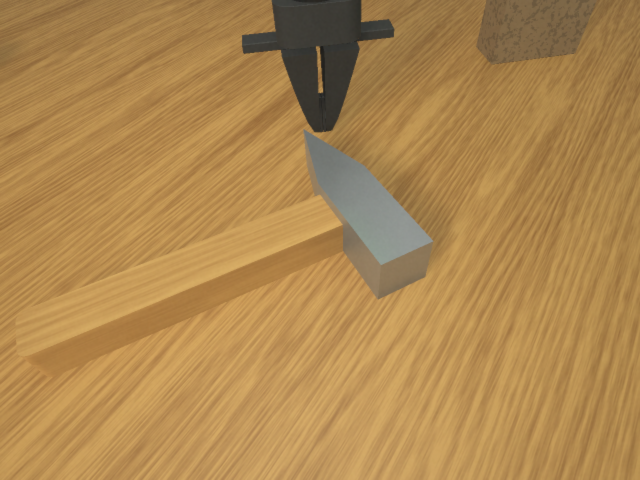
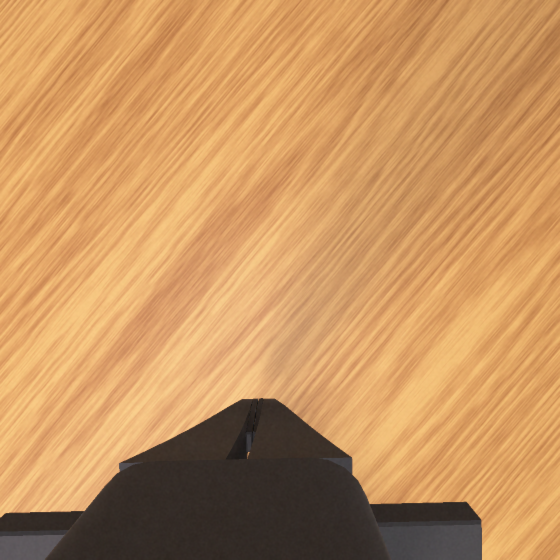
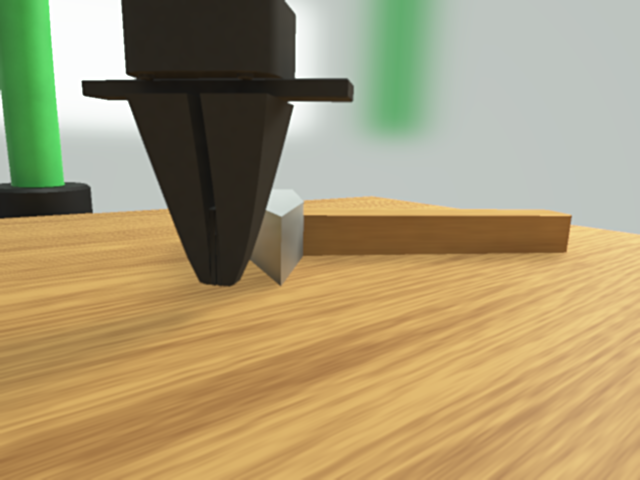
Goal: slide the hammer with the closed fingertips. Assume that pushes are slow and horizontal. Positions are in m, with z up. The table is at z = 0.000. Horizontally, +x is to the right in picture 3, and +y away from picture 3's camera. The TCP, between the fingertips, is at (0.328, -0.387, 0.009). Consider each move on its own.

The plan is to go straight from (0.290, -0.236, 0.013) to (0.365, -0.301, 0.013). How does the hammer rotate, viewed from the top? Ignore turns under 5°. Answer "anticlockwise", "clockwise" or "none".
clockwise

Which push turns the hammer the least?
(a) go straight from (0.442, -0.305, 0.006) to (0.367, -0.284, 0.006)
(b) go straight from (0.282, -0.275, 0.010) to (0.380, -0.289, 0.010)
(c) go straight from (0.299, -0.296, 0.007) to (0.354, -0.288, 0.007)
(c)
